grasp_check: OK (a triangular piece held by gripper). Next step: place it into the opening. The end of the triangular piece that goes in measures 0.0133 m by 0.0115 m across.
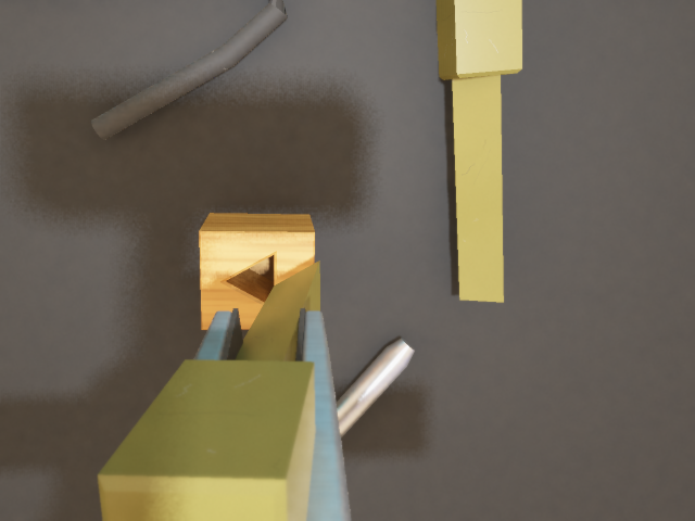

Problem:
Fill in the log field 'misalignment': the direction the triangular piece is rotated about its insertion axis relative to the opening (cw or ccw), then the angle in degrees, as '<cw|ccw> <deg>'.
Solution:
ccw 2.2
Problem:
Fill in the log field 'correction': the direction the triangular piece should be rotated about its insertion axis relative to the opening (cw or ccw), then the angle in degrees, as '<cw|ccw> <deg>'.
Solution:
cw 2.2
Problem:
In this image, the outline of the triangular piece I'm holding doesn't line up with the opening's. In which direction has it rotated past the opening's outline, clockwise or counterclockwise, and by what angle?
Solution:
Counterclockwise, 2.2°.
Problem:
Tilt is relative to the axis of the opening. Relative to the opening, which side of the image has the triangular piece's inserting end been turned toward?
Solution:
Right
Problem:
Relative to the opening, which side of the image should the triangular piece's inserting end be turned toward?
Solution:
Left
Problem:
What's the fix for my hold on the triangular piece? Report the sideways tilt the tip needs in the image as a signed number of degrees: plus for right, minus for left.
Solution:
-9.2°
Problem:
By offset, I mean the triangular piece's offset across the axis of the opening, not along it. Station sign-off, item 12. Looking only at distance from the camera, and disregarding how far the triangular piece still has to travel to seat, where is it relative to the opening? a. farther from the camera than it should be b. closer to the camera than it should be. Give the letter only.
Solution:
b
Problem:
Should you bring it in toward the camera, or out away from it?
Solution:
Out away from it
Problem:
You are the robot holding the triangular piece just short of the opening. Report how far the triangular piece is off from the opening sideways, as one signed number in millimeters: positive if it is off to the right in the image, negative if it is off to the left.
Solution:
+11.9 mm
